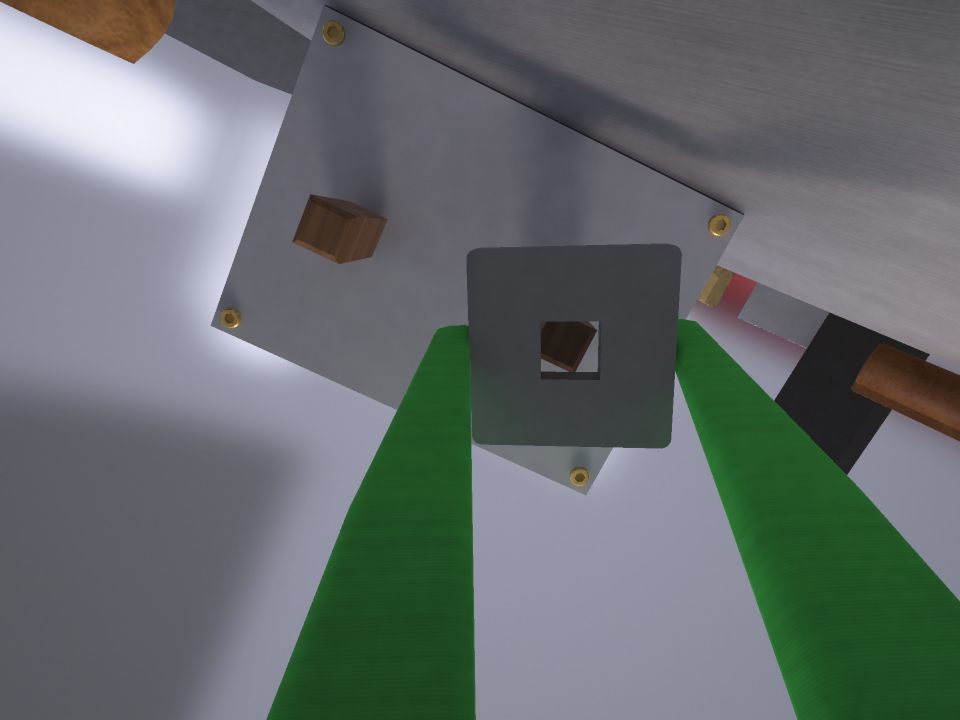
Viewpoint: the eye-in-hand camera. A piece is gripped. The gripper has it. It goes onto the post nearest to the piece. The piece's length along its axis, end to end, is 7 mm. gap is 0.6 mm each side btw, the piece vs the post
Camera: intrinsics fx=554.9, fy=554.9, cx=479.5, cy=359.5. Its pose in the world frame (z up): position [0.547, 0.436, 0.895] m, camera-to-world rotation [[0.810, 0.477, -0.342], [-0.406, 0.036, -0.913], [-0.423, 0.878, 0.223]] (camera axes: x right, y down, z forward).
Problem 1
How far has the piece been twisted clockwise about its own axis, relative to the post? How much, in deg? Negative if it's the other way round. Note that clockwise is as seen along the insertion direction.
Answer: -27
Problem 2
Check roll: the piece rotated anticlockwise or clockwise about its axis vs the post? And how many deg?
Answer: Anticlockwise, 27°
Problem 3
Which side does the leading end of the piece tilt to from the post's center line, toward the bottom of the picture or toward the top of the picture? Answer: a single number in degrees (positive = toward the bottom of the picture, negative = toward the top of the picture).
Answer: -1
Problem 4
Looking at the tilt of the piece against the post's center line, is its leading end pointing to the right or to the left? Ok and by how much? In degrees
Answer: Right, 5°
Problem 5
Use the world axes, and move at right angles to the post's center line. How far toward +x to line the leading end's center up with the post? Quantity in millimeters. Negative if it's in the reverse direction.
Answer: -1
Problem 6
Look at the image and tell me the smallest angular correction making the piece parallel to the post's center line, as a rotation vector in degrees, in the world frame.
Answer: [-2, 1, -4]
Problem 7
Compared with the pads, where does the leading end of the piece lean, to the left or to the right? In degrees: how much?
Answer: Right, 8°
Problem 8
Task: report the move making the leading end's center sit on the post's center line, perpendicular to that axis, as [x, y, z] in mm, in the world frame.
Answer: [-0.7, 0.3, 0.6]
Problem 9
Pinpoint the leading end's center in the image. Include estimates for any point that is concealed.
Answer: (569, 344)
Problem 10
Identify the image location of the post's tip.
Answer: (564, 343)
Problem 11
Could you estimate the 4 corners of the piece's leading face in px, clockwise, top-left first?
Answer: (470, 247), (675, 243), (664, 437), (476, 433)
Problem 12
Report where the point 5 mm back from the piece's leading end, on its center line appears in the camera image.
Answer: (570, 349)
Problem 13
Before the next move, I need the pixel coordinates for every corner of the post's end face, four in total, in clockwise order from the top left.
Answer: (555, 318), (589, 334), (572, 367), (538, 352)
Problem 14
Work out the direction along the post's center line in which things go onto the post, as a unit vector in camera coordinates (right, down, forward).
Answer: [0.04, -0.23, 0.97]
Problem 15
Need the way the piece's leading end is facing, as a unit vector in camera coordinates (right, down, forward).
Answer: [0.12, -0.24, 0.96]
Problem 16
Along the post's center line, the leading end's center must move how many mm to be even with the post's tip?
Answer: Hard to tell when looking along the axis: probably 0 to 4 mm. A side view would help.
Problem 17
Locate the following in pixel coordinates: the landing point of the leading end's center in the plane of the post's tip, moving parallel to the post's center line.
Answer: (568, 342)
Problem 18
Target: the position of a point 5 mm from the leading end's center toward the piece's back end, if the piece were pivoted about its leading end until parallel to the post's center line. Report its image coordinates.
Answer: (572, 348)
